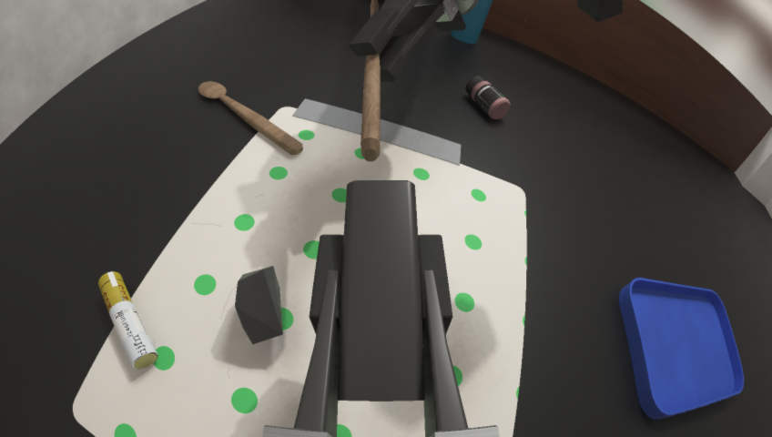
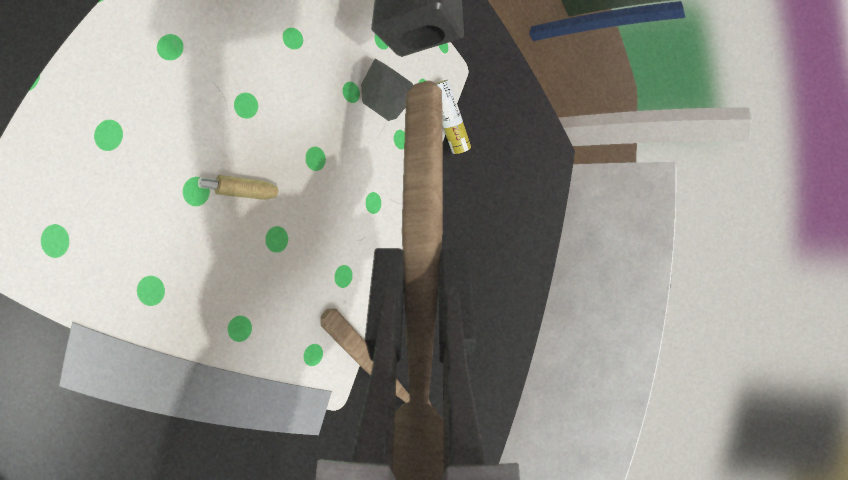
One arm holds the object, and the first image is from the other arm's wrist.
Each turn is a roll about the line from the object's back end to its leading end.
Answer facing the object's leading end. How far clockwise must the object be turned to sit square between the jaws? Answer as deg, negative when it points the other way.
-28

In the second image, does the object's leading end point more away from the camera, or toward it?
away

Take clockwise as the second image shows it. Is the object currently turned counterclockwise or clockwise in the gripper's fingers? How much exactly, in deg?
counterclockwise, 28°

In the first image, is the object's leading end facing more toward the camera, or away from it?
toward
